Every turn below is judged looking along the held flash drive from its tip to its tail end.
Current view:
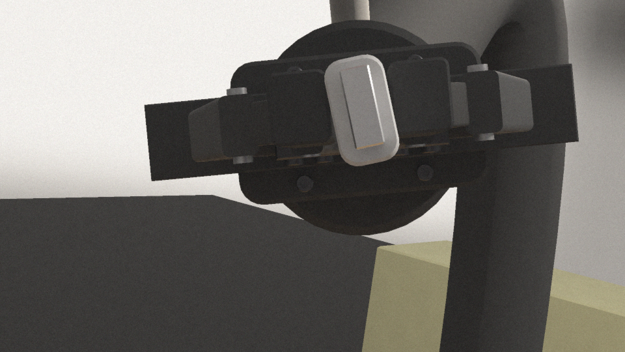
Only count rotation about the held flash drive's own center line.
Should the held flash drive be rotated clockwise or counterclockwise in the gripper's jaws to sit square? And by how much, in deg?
7 degrees clockwise

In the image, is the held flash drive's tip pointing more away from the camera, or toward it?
toward

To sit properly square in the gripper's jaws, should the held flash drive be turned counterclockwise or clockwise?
clockwise
